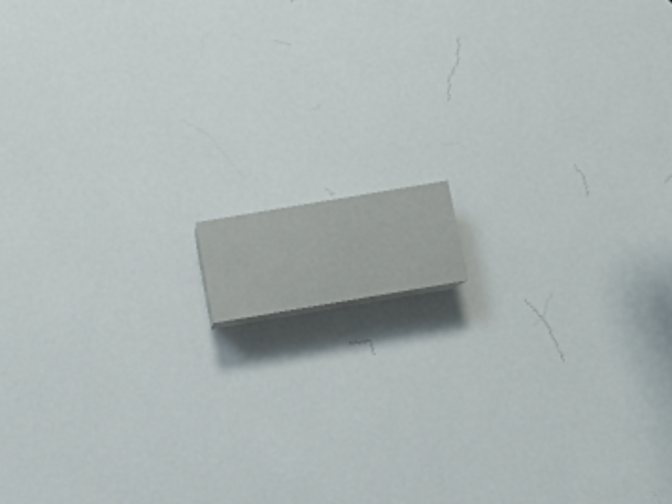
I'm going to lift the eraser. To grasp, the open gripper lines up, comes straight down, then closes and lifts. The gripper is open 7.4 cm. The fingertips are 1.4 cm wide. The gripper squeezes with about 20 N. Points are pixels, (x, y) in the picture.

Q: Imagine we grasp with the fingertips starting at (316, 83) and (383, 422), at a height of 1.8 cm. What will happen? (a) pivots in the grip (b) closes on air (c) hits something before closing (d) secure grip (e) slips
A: b
